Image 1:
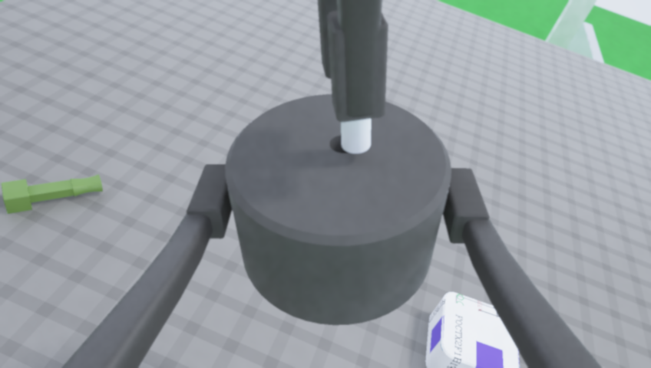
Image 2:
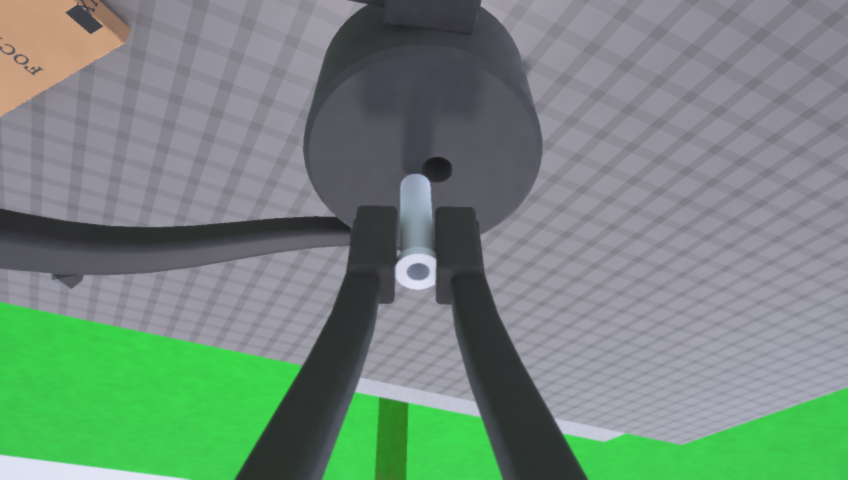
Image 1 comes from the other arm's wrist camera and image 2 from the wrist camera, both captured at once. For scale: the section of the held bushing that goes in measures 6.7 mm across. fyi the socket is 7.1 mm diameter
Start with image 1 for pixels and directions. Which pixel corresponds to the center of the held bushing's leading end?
[356, 144]
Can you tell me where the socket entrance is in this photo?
[343, 144]
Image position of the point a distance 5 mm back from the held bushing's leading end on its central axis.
[355, 127]
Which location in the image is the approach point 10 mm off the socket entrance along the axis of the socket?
[344, 110]
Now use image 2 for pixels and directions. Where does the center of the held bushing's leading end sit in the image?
[415, 186]
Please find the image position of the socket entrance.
[437, 169]
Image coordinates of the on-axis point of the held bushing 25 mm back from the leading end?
[417, 257]
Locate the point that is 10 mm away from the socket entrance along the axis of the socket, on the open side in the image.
[438, 196]
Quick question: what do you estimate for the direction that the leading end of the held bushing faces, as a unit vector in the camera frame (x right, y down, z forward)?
[-0.03, -0.62, 0.78]
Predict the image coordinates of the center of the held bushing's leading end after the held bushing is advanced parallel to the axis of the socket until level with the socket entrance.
[415, 176]
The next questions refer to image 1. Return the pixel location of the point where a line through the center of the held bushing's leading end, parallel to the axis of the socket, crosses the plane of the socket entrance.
[355, 156]
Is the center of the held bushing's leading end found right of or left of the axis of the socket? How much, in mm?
Right, 3.0 mm
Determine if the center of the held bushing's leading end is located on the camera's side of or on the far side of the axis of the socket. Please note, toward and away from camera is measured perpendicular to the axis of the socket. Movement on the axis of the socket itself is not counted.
Camera's side
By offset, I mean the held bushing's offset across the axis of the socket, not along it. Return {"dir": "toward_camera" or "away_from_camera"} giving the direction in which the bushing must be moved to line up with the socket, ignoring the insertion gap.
{"dir": "away_from_camera"}
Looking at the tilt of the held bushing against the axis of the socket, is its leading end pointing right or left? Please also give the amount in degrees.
Right, 2.5°
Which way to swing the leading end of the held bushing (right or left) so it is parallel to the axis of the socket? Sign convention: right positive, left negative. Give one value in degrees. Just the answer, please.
-2.5
